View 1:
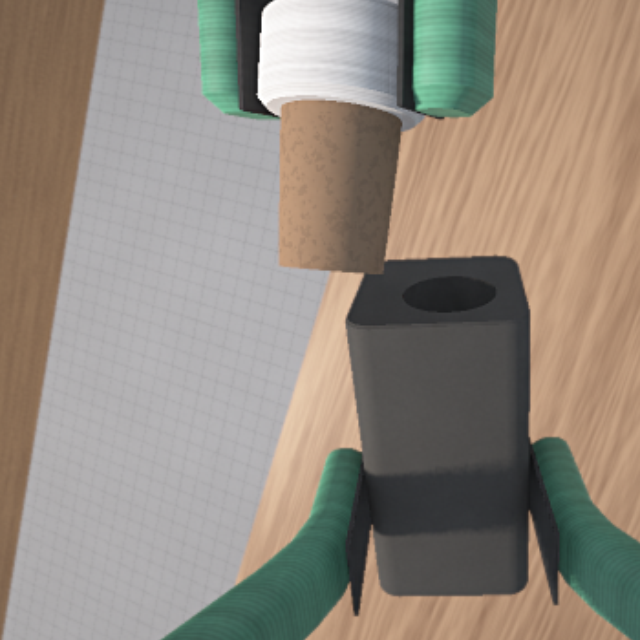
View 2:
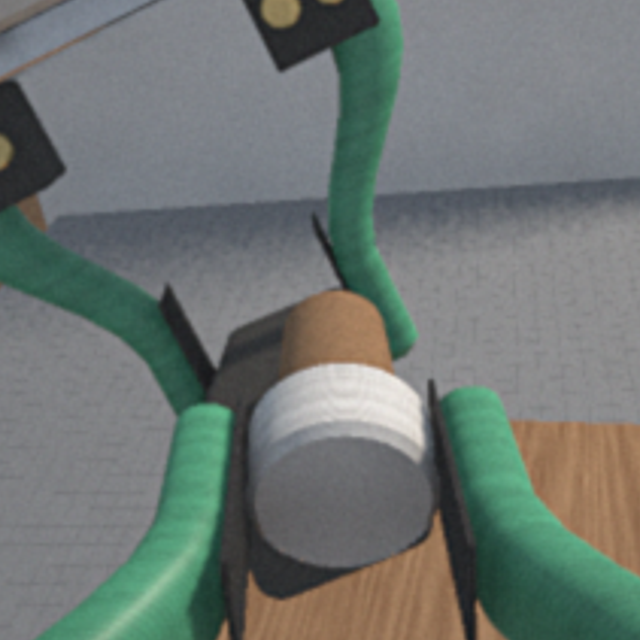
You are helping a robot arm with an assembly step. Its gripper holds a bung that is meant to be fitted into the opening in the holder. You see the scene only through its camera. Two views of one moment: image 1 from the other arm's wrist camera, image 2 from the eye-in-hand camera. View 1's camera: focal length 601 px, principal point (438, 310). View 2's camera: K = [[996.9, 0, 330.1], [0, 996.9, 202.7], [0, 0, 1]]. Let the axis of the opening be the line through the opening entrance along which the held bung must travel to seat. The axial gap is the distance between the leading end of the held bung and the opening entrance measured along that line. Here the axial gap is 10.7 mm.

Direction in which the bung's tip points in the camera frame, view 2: [-0.03, -0.47, 0.88]
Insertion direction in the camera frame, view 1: [0.06, 0.91, 0.41]

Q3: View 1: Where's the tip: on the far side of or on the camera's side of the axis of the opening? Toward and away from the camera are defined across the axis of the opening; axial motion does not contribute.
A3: Camera's side
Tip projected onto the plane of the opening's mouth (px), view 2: (332, 312)
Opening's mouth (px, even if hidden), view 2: (294, 468)
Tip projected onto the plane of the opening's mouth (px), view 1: (342, 351)
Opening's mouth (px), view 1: (449, 293)

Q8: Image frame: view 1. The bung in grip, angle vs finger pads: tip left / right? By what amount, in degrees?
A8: 0°
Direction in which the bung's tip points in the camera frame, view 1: [-0.08, 0.99, 0.08]

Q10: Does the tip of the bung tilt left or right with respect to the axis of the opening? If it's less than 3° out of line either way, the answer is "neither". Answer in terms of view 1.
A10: Left

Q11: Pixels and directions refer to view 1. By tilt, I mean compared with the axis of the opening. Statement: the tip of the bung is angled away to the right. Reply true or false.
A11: false

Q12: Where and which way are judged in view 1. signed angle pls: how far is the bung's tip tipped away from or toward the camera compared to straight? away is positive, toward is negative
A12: -19°

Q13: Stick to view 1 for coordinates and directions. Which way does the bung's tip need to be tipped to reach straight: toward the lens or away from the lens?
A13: Away from the lens, by 19°.
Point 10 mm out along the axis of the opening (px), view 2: (292, 499)
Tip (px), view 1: (331, 269)
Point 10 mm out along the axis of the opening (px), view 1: (446, 228)
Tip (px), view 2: (333, 332)
